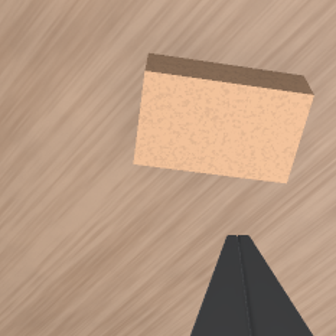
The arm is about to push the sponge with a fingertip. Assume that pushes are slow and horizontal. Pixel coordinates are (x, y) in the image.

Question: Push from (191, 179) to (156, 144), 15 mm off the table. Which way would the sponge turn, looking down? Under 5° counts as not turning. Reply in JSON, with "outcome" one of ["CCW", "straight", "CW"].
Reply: {"outcome": "CW"}
